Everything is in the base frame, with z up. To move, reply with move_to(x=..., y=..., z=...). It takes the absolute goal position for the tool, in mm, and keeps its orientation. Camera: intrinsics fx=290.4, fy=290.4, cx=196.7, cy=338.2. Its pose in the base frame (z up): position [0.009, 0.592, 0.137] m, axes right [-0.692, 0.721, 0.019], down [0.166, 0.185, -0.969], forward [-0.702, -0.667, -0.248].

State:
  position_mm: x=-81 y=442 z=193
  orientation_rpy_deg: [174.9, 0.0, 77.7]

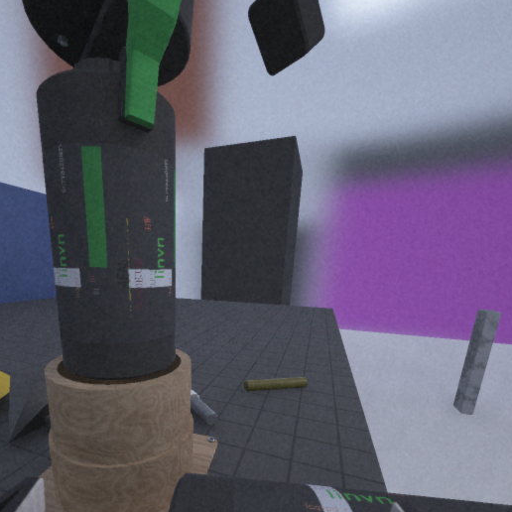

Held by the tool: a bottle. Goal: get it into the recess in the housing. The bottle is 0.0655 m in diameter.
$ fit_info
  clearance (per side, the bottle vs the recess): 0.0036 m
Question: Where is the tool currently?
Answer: x=-81 y=442 z=193
